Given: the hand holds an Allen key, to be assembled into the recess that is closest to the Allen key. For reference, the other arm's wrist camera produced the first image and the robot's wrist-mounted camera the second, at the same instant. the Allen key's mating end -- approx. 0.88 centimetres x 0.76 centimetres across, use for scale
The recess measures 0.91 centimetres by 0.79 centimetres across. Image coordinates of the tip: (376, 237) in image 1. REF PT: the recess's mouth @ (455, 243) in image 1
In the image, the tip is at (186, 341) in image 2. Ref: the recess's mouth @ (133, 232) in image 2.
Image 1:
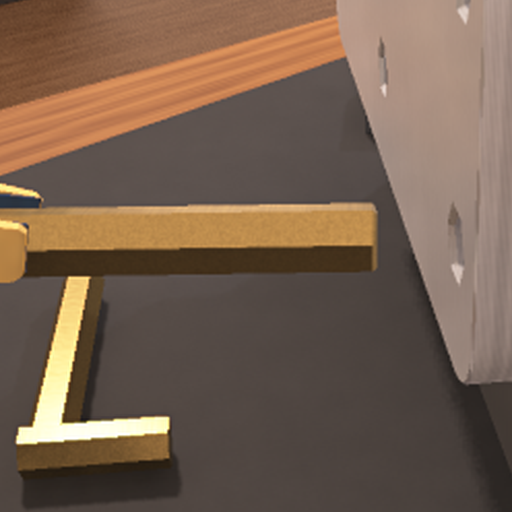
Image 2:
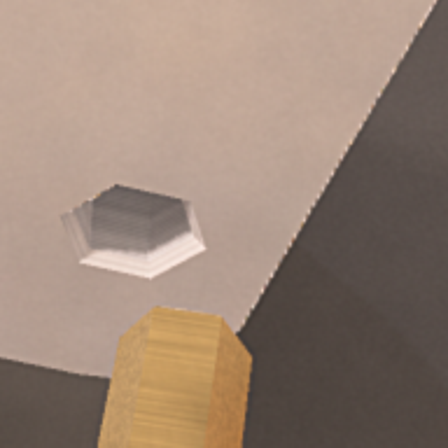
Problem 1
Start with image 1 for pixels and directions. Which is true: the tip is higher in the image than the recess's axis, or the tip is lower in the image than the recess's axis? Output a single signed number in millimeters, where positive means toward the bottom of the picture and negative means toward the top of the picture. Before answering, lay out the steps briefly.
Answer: Tip at (376, 237), recess at (455, 243)
Gap along the axis ≈ 10.5 mm
Pushed straight in, it lands at (461, 230)
Its miss has a component of 12.1 px toward the top of the picture
Scale that way ≈ 7.99 px/mm
Offset = 12.1 / 7.99 = 1.5 mm
So: -1.5
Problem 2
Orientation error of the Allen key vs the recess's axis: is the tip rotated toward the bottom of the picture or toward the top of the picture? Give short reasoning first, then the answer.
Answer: Tip at (376, 237)
30 mm back along its center line: (129, 240)
If it were straight, that would be at (126, 255)
The difference has a component of 14.7 px toward the top of the picture
At about 8.32 px/mm, that's 14.7 / 8.32 = 1.8 mm
Its back end leans asin(1.8 / 30) = 3° that way, so its tip points toward the bottom of the picture
So: Down
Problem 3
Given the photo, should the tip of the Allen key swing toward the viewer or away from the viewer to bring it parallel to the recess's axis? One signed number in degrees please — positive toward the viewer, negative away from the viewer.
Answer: -6
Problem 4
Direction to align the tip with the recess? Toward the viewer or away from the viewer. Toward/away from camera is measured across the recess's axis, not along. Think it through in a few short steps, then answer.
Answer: Image 1: tip at (376, 237), recess at (455, 243)
Image 2: tip at (186, 341), recess at (133, 232)
Let g be the gap along the axis, d the offset away from image 1's camera, and s the offset downward in image 1
s ≈ -1.5 mm
In image 1 it looks 9.6 mm out along the axis: 0.98 g + 0.18 d = 9.6
In image 2 it looks 3.8 mm across the axis (right is positive): -0.97 d + 0.24 s = 3.8
Solving: g = 10.6 mm, d = -4.3 mm
So: Away
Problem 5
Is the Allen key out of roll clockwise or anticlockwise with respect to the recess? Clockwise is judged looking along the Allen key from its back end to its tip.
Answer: Anticlockwise
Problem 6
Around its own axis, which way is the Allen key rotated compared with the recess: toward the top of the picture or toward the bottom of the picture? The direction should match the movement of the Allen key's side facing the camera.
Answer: Up
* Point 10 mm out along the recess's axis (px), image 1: (377, 249)
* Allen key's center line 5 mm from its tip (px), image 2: (176, 405)
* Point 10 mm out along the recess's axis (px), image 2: (127, 352)
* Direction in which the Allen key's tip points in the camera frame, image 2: [0.16, -0.62, 0.77]
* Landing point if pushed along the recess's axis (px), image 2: (189, 213)
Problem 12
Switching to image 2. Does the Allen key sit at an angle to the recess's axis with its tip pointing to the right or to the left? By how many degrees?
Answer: Right, 7 degrees
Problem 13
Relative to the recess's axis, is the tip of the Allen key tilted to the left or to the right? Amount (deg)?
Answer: Right, 7 degrees
